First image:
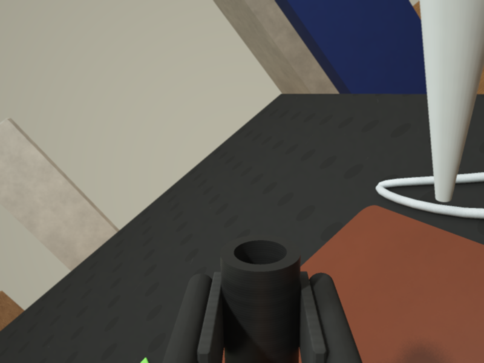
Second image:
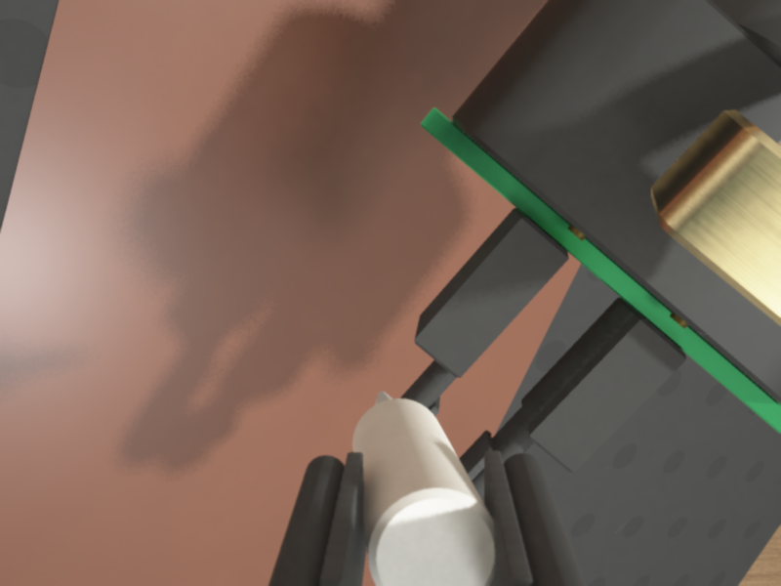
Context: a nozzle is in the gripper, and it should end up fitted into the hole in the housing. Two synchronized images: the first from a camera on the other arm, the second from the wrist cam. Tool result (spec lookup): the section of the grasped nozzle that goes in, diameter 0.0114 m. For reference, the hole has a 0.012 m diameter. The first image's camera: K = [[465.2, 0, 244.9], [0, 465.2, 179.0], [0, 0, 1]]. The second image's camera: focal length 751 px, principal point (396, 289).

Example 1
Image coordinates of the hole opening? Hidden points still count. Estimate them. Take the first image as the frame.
(260, 251)

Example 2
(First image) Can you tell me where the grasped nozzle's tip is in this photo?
(443, 198)

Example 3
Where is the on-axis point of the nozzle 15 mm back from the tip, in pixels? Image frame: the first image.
(450, 104)

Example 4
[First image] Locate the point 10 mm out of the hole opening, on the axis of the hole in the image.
(259, 210)

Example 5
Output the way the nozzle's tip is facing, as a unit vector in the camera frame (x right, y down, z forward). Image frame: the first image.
[0.10, 0.91, 0.41]

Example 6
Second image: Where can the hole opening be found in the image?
(403, 507)

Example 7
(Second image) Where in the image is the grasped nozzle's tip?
(381, 395)

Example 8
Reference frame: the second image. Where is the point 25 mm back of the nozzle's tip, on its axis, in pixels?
(391, 424)

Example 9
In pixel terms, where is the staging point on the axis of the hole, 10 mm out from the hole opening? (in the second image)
(402, 523)

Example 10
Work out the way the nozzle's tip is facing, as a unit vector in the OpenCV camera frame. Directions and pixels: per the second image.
[-0.10, -0.10, 0.99]

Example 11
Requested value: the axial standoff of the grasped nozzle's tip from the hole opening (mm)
22.1

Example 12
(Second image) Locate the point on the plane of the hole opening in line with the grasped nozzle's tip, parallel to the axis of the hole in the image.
(385, 373)

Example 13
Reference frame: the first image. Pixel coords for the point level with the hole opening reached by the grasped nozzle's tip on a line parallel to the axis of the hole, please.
(429, 320)

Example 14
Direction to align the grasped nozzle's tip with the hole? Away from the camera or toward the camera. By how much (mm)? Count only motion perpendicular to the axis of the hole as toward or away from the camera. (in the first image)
21.0 mm away

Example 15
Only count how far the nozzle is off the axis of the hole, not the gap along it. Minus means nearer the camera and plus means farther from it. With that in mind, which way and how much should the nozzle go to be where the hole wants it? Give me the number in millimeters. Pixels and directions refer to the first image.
+21.0 mm

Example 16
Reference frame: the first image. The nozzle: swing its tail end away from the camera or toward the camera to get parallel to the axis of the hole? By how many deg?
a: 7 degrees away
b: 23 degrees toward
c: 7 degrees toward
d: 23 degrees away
a

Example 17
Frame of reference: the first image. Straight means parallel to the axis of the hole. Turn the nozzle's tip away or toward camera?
toward

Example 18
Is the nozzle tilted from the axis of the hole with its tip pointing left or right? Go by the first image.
Right

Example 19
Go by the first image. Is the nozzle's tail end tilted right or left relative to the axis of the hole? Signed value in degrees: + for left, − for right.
3

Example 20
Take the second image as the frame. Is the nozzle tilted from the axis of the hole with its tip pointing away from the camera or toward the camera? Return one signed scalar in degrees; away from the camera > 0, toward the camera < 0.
3

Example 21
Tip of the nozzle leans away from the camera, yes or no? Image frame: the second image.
Yes
